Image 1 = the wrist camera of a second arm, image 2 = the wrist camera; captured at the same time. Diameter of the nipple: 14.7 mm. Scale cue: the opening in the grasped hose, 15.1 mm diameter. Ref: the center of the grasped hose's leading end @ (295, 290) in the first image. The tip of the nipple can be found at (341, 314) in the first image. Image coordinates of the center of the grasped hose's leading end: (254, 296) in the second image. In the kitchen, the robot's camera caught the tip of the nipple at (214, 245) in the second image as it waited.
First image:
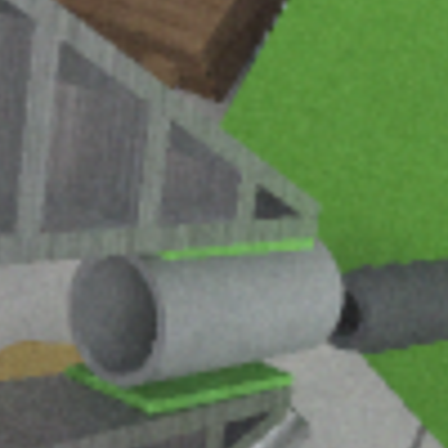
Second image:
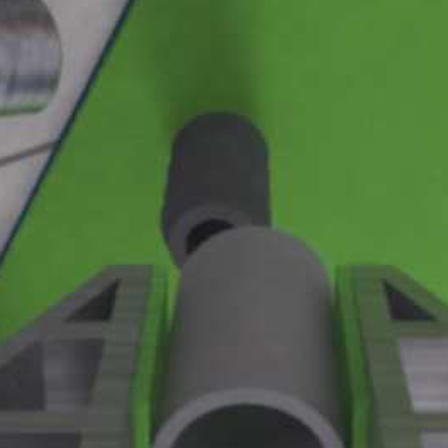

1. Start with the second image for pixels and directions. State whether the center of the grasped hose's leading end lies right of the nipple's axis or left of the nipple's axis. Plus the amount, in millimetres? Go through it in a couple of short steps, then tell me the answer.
Leading end at (254, 296), nipple at (214, 245)
Gap along the axis ≈ 12.6 mm
Pushed straight on, it lands at (254, 248)
Its miss has a component of 40.2 px right
Scale that way ≈ 7.95 px/mm
Offset = 40.2 / 7.95 = 5.1 mm
=> right, 5.1 mm
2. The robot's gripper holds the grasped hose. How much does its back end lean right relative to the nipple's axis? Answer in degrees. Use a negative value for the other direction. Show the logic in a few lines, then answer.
Leading end at (254, 296)
20 mm back along its center line: (251, 390)
If it were straight, that would be at (255, 390)
The difference has a component of 4.1 px left
At about 9.86 px/mm, that's 4.1 / 9.86 = 0.4 mm
Its back end leans asin(0.4 / 20) = 1° that way, so its leading end points right
=> -1
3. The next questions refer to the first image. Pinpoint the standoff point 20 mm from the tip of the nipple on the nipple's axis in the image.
(254, 326)
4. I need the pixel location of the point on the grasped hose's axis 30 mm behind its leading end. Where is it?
(140, 312)
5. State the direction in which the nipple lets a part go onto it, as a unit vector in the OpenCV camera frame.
[0.56, -0.09, 0.82]
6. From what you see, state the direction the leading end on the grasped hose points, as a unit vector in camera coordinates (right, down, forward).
[0.56, -0.11, 0.82]
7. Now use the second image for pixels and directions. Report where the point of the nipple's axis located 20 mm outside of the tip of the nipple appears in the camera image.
(209, 324)
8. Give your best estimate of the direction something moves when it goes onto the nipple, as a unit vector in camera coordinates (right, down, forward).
[0.00, -0.33, 0.94]
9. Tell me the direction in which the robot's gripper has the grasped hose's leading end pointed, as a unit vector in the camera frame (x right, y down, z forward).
[0.02, -0.33, 0.94]
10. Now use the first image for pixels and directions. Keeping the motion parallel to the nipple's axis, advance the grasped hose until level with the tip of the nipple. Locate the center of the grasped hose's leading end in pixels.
(349, 283)
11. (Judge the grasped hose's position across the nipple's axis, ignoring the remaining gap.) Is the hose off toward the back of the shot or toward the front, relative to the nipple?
Toward the front
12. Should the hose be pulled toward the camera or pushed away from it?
pushed
